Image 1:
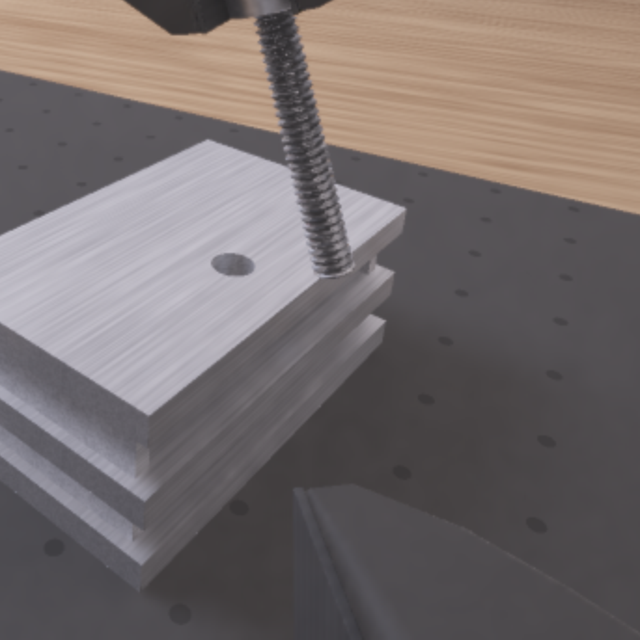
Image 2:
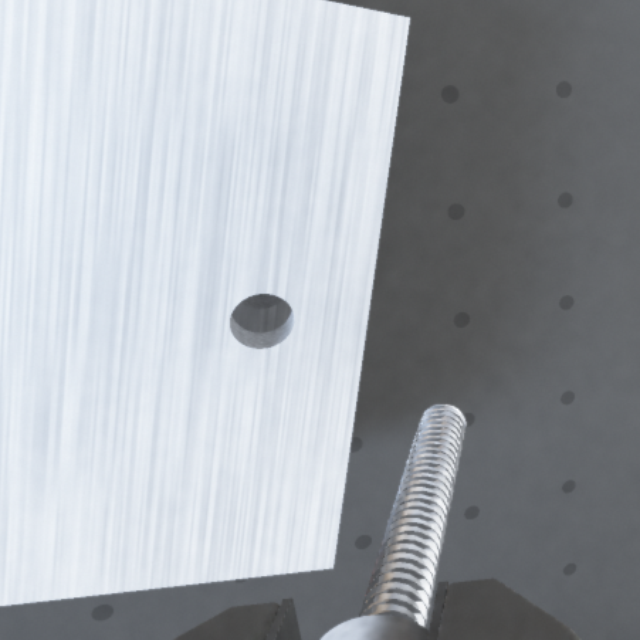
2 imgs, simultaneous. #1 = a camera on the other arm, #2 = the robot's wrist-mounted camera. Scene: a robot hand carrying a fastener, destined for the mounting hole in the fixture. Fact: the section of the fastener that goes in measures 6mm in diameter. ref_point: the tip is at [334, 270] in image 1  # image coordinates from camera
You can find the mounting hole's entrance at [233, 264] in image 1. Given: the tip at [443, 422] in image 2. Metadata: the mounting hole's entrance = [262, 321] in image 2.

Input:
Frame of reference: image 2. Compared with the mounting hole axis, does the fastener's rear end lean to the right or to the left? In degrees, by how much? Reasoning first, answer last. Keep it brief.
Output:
Tip at [443, 422]
30 mm back along its center line: [399, 595]
If it were straight, that would be at [512, 574]
The difference has a component of 115.0 px to the left
At about 11.36 px/mm, that's 115.0 / 11.36 = 10.1 mm
Its rear end leans asin(10.1 / 30) = 20° that way, so its tip points to the right
Answer: left, 20°
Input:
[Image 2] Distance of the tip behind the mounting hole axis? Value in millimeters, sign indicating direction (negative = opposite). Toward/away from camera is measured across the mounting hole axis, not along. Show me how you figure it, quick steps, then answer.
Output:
Image 2: tip at [443, 422], mounting hole at [262, 321]
Image 1: tip at [334, 270], mounting hole at [233, 264]
Let g be the gap along the axis, d the offset away from image 2's camera, and s the offset to the right in image 2
s ≈ 17.9 mm
In image 2 it looks 14.8 mm out along the axis: 0.36 g + 0.91 d - 0.21 s = 14.8
In image 1 it looks 0.8 mm out along the axis: 0.85 g - 0.51 d - 0.11 s = 0.8
Solving: g = 12.5 mm, d = 15.4 mm
Answer: 15.4
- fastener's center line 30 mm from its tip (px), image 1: [286, 68]
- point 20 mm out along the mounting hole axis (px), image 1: [242, 158]
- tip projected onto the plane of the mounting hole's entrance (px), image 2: [424, 381]
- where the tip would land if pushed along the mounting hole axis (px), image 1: [323, 342]
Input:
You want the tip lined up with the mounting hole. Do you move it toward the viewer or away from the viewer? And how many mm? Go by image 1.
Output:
away, 17.9 mm
